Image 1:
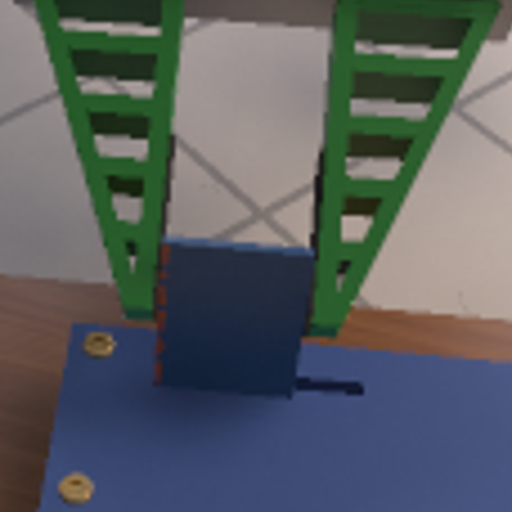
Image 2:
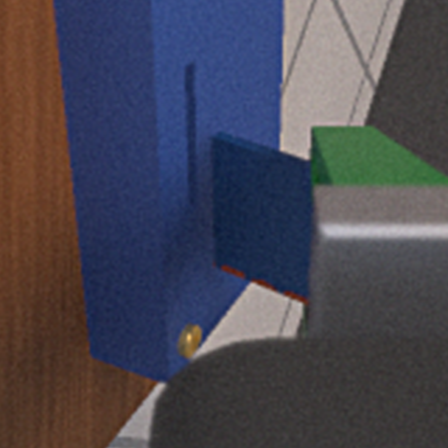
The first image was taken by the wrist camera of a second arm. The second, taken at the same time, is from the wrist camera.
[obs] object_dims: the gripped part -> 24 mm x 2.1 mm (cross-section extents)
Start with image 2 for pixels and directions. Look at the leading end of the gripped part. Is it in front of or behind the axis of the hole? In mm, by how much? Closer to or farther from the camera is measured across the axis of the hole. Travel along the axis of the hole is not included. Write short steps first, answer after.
Image 2: leading end at (215, 201), hole at (191, 141)
Image 1: leading end at (222, 388), hole at (293, 383)
Let g be the gap along the axis, d the offset away from image 2's camera, and s the offset downward in image 2
s ≈ 7.8 mm
In image 2 it looks 5.9 mm out along the axis: 0.9 g + 0.43 d - 0.01 s = 5.9
In image 1 it looks -3.1 mm out along the axis: 0.62 g - 0.69 d + 0.38 s = -3.1
Solving: g = 1.7 mm, d = 10.3 mm
Answer: behind, 10.3 mm
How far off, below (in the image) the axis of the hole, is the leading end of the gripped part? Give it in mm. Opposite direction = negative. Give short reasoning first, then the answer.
Leading end at (215, 201), hole at (191, 141)
Gap along the axis ≈ 1.7 mm
Pushed straight in, it lands at (206, 198)
Its miss has a component of 51.6 px toward the bottom of the picture
Scale that way ≈ 6.63 px/mm
Offset = 51.6 / 6.63 = 7.8 mm
Answer: 7.8
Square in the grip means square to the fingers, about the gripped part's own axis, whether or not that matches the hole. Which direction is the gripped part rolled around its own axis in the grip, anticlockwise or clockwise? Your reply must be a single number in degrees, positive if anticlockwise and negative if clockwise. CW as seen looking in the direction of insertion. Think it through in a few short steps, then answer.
Across its leading end, its midline runs from (214, 133) to (217, 263)
Square in the fingers, that would run from (214, 133) to (217, 263)
So it's rolled about 0°
Answer: 0
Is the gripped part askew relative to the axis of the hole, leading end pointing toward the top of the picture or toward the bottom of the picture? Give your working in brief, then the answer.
Leading end at (215, 201)
10 mm back along its center line: (270, 221)
If it were straight, that would be at (274, 217)
The difference has a component of 4.7 px toward the bottom of the picture
At about 6.64 px/mm, that's 4.7 / 6.64 = 0.7 mm
Its rear end leans asin(0.7 / 10) = 4° that way, so its leading end points toward the top of the picture
Answer: up
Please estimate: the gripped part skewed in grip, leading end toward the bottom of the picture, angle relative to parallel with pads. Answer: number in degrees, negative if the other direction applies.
0
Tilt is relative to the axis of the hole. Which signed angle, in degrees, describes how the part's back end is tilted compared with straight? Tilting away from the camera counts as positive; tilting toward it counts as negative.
-6°
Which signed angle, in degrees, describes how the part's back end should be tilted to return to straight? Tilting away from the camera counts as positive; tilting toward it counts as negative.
+6°
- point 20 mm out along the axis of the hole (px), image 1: (307, 308)
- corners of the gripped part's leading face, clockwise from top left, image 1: (154, 377), (292, 391), (292, 399), (153, 386)
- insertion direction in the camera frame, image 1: [-0.01, 0.63, 0.77]
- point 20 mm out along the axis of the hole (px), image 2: (319, 173)
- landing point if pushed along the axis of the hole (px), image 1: (222, 394)
